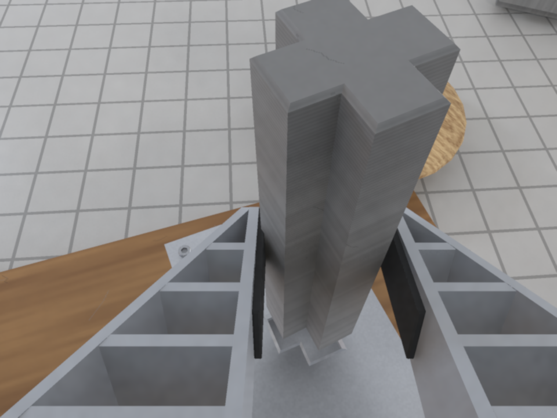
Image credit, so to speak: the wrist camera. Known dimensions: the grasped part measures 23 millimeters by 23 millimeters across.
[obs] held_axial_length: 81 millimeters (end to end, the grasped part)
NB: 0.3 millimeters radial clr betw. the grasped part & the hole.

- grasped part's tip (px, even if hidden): (313, 304)
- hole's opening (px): (309, 318)
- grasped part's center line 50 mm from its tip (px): (331, 200)
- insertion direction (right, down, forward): [-0.02, 0.55, 0.84]
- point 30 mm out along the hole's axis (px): (318, 276)
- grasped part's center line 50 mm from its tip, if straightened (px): (337, 197)
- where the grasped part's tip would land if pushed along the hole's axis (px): (307, 327)
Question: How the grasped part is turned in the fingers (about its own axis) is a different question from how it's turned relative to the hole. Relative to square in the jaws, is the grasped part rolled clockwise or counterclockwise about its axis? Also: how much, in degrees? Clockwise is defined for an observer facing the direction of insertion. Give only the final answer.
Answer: counterclockwise, 27 degrees
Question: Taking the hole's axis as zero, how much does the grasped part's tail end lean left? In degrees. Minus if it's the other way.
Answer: 1
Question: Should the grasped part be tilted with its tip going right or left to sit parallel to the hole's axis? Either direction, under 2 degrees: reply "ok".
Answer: ok
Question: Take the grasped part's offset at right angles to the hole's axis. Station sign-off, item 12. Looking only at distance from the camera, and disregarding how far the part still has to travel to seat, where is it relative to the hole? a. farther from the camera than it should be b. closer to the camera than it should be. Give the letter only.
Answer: b
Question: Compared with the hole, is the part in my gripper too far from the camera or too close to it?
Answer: It's too close to the camera.
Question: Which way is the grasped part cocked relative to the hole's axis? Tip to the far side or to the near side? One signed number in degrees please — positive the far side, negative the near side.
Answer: 1
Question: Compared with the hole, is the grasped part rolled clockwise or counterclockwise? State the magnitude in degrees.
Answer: counterclockwise, 3 degrees
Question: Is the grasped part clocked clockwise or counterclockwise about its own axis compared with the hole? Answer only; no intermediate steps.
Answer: counterclockwise
